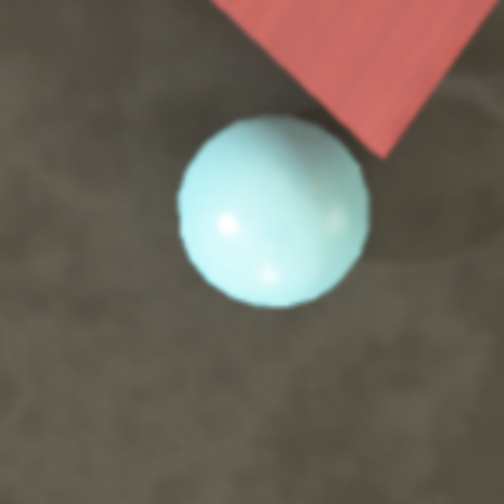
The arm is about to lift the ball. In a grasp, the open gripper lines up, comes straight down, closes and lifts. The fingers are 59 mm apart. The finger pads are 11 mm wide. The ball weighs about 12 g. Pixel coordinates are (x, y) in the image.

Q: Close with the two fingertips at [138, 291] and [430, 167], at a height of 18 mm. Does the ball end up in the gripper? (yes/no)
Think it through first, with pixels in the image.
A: Way in: clear.
The fingers overlap it by 16 mm from their tips.
Width at the pads: 33 mm
Once gripped, the pads press on it about 10° from head-on.
Weight: about 12 g
Center of mass: [274, 211], 4 mm horizontally from the middle of where it's gripped
The pads can hold that.
Answer: yes
